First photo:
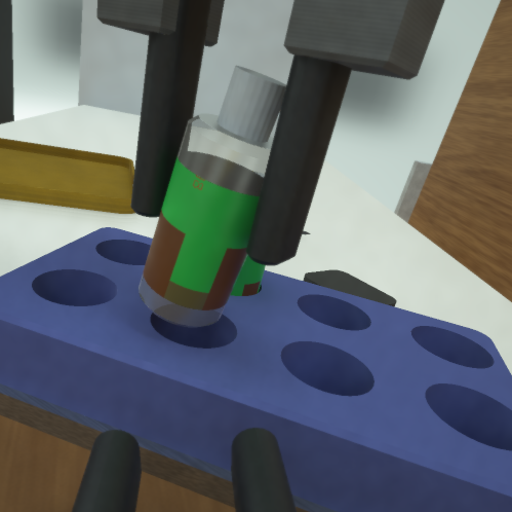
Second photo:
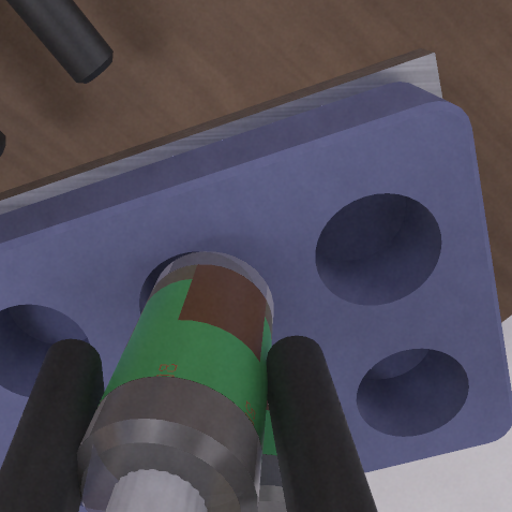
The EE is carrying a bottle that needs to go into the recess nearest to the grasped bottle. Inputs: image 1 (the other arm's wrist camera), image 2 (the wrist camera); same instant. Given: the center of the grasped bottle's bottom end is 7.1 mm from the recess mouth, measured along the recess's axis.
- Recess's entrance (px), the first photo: [194, 324]
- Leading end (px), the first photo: [178, 304]
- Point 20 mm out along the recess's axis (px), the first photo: [206, 264]
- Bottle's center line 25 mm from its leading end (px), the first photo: [206, 229]
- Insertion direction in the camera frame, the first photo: [-0.17, 0.85, 0.49]
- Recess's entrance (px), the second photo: [198, 304]
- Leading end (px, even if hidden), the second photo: [213, 300]
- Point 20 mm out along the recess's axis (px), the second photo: [199, 359]
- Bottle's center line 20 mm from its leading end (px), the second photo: [198, 359]
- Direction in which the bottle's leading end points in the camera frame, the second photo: [0.18, -0.40, 0.90]
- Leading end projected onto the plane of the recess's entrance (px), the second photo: [212, 284]
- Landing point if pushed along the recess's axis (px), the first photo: [175, 325]
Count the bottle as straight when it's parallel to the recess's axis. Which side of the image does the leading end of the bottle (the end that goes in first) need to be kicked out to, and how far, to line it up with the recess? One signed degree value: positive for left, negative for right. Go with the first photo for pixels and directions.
-9°
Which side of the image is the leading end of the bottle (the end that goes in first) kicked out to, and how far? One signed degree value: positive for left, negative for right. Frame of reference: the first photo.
9°
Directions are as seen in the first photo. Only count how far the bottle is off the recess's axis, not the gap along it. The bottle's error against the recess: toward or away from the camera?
Toward
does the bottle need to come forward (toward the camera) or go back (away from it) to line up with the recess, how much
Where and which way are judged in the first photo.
back, 2.9 mm
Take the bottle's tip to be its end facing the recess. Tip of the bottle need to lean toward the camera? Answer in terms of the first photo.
Yes
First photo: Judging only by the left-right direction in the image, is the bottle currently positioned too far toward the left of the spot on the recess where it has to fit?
Yes
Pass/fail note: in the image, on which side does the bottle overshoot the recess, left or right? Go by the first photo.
Left
